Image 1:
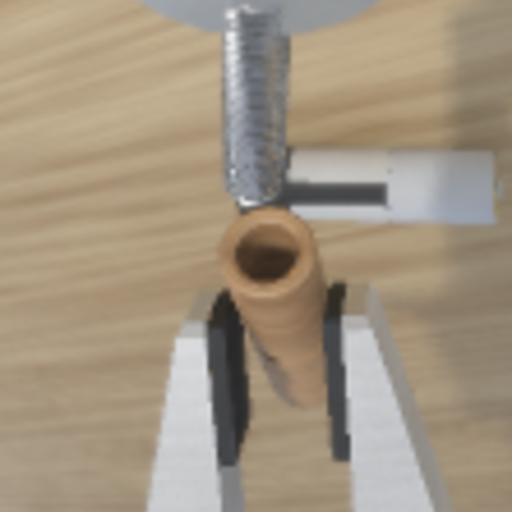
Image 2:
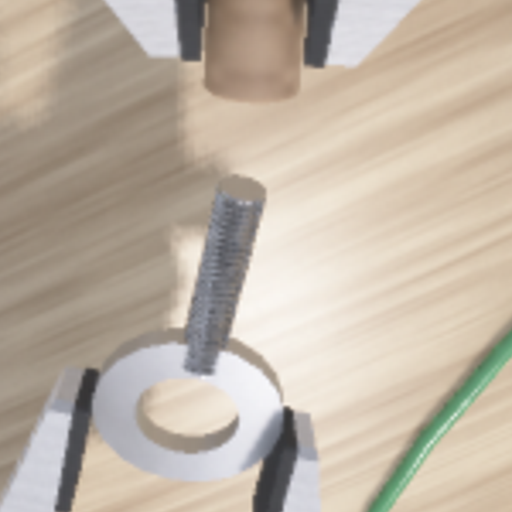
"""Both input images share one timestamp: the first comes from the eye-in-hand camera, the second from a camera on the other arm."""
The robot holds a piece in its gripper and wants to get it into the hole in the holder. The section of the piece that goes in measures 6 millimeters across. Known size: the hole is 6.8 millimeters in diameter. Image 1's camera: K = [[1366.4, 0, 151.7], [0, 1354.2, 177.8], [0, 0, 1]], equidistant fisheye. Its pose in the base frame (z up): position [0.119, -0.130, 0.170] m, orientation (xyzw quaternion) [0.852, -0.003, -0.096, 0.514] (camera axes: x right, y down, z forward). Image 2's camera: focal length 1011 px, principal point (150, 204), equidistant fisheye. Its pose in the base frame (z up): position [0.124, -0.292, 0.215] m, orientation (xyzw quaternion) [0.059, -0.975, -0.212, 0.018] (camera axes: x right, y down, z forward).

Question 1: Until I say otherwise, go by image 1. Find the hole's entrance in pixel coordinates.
(266, 250)
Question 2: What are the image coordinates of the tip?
(253, 181)
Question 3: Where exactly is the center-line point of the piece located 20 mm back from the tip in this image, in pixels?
(255, 43)
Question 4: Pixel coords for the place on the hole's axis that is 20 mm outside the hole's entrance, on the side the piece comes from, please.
(236, 162)
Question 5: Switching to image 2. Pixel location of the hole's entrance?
(251, 90)
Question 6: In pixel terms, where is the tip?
(242, 187)
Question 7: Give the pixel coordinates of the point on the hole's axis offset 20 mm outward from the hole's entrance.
(242, 257)
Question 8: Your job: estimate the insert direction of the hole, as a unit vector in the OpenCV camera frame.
[0.02, -0.92, -0.38]
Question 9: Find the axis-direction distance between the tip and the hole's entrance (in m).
0.012 m
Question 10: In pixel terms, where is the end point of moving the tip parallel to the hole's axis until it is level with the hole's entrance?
(248, 85)
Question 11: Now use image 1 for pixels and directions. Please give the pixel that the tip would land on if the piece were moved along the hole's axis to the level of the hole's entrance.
(270, 233)
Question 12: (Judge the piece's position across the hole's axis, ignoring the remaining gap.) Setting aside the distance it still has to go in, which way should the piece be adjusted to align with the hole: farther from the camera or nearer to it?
Nearer
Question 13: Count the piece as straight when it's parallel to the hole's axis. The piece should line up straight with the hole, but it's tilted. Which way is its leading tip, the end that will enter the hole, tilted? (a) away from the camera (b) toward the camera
b
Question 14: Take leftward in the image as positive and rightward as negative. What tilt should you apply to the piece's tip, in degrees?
-11°
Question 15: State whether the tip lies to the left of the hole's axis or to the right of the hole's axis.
Right
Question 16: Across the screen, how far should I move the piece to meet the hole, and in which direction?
1 mm to the left
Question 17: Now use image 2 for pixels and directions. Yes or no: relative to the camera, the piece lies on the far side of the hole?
Yes
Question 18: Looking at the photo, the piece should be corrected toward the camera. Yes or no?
Yes
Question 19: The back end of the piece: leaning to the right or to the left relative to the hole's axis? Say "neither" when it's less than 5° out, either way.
Left
